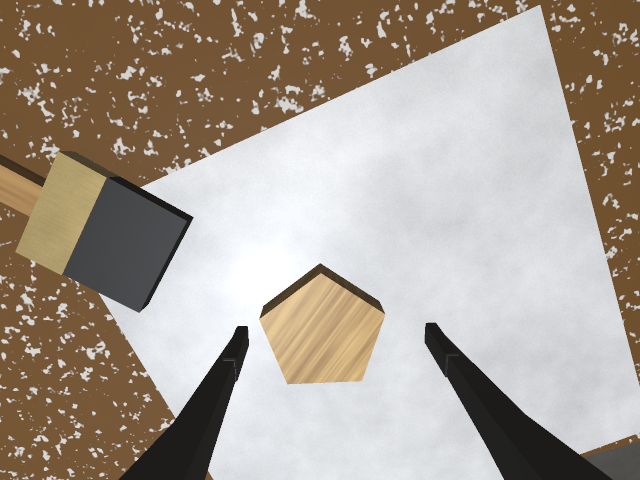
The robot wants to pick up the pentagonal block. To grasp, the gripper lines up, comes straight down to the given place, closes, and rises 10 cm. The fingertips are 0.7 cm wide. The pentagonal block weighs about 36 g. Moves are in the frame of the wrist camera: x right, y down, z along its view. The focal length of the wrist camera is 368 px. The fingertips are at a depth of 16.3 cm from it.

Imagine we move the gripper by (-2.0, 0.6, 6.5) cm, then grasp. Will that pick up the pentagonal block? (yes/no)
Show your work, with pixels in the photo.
Open fingertips: (237, 318) and (362, 315)
Their height above the table: -0.5 cm
Way in: a finger hits the pentagonal block at (376, 327).
Answer: no

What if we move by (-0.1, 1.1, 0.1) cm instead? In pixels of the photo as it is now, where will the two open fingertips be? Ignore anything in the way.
(247, 359) and (421, 356)

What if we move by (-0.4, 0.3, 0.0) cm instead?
(240, 342) and (416, 339)

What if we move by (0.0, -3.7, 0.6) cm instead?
(251, 251) and (420, 248)

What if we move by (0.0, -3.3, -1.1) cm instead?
(243, 261) and (432, 259)

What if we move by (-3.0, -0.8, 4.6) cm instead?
(212, 301) and (349, 299)

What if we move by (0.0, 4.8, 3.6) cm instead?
(261, 407) and (405, 403)

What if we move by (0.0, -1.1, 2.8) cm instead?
(259, 300) and (409, 298)

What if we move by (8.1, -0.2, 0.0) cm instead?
(431, 331) and (605, 328)
